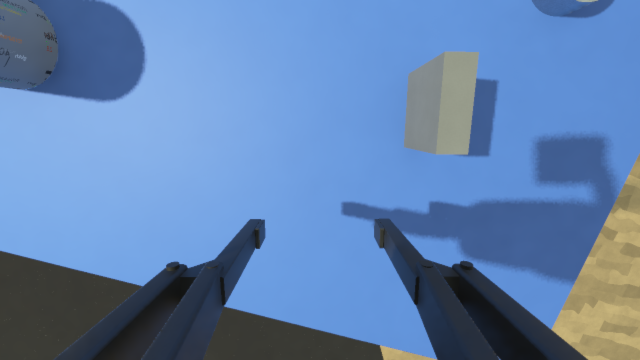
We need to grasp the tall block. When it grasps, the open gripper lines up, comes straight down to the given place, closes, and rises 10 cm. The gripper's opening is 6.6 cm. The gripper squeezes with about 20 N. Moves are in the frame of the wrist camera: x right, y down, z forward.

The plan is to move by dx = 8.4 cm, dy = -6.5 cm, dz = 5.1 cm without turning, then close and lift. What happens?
It's held firmly, and lifts cleanly.

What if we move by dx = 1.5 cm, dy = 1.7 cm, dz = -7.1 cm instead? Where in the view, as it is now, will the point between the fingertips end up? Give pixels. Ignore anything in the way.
(363, 312)

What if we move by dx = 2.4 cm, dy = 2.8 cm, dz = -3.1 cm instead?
(367, 294)

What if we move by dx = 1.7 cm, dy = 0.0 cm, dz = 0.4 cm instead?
(347, 226)

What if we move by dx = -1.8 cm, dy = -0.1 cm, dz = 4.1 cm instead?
(295, 217)
